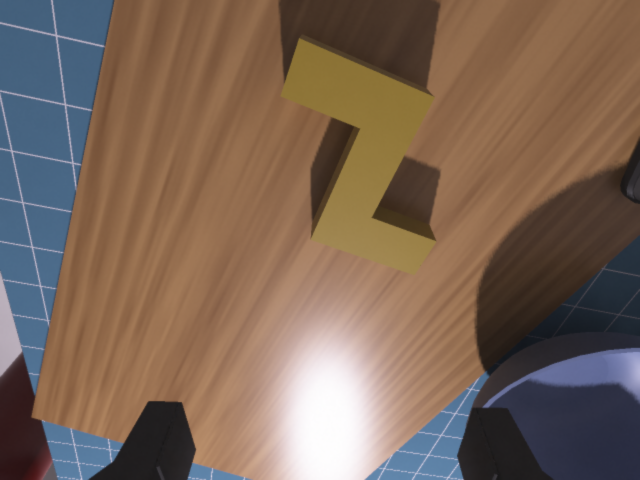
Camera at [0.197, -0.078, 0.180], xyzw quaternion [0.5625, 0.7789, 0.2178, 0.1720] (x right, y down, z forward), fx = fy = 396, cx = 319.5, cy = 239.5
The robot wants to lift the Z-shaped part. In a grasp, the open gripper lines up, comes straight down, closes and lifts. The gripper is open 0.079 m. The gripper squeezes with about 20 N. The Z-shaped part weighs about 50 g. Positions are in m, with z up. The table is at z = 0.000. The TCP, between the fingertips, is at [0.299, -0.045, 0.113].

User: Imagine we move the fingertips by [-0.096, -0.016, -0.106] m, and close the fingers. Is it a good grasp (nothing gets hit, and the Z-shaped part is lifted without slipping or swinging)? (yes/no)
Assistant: no

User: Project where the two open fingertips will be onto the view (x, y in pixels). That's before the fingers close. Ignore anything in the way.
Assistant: [266, 23] and [472, 23]

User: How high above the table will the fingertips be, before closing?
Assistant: 0.007 m

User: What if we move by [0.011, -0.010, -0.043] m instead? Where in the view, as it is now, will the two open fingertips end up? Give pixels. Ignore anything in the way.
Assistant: [194, 335] and [396, 338]

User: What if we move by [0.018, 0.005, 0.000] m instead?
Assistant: [196, 462] and [448, 468]

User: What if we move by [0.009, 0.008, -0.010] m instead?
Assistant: [218, 417] and [461, 422]

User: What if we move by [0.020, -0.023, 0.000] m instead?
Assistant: [107, 447] and [364, 453]

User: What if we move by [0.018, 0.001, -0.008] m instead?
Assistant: [190, 436] and [431, 441]

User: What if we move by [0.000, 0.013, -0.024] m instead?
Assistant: [247, 370] and [478, 374]
